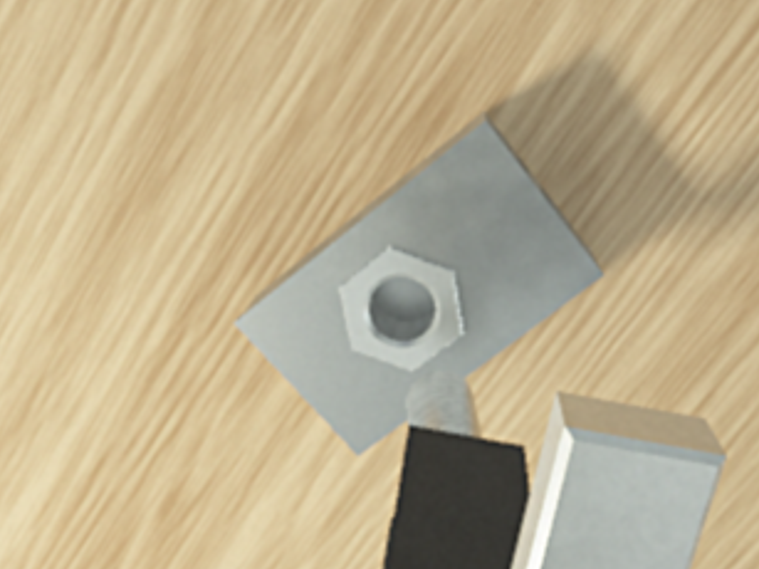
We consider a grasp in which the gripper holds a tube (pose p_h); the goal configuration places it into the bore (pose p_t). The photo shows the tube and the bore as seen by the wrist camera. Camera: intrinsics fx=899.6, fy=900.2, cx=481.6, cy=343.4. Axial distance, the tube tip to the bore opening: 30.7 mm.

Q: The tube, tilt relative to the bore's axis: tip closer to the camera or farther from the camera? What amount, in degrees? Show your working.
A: Tip at (440, 401)
10 mm back along its center line: (443, 419)
If it were straight, that would be at (438, 418)
The difference has a component of 0.8 px farther from the camera
At about 4.01 px/mm, that's 0.8 / 4.01 = 0.2 mm
Its rear end leans asin(0.2 / 10) = 1° that way, so its tip points closer to the camera
Final answer: Closer, 1°

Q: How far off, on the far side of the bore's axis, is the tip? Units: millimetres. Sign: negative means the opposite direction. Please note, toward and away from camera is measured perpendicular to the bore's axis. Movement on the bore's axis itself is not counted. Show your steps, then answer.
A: Tip at (440, 401), bore at (401, 311)
Gap along the axis ≈ 30.7 mm
Pushed straight in, it lands at (444, 356)
Its miss has a component of 37.6 px farther from the camera
Scale that way ≈ 3.52 px/mm
Offset = 37.6 / 3.52 = 10.7 mm
Final answer: 10.7
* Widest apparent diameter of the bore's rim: 68 px
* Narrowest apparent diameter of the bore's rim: 64 px
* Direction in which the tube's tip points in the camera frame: [-0.11, -0.37, 0.92]
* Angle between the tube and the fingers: 6°
